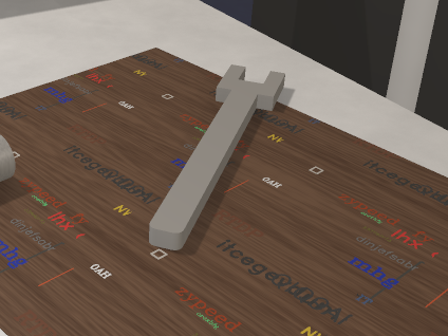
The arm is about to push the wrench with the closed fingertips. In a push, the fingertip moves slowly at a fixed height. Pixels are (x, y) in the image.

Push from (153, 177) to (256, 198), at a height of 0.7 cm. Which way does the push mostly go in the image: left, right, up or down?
right

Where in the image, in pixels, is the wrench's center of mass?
(222, 135)

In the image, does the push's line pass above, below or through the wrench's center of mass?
Below it

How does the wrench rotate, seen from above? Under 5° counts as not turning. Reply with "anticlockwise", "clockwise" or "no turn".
anticlockwise
